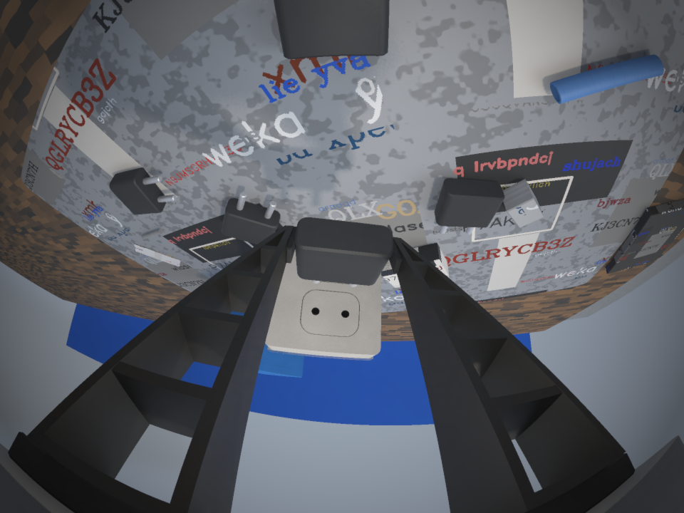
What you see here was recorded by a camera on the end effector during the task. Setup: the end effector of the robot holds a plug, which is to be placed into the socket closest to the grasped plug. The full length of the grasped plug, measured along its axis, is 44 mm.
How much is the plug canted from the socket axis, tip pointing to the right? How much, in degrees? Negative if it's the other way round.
0

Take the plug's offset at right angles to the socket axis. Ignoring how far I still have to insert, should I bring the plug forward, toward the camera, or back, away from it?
I should bring it forward.

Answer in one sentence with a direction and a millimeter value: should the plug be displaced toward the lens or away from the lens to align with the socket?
It should be displaced 4.7 mm toward the lens.

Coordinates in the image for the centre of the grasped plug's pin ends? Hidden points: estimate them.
(334, 281)

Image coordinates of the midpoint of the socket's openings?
(330, 312)

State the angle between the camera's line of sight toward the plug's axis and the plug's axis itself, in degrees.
23

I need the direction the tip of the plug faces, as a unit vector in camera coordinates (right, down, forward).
[-0.10, 0.47, 0.88]

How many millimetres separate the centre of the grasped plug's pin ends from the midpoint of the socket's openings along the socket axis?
39.5 mm

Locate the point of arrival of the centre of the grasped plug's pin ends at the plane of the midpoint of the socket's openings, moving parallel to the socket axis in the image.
(328, 305)

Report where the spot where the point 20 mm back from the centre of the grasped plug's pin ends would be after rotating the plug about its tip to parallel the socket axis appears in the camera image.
(338, 264)

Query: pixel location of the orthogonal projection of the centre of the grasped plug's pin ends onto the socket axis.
(336, 291)
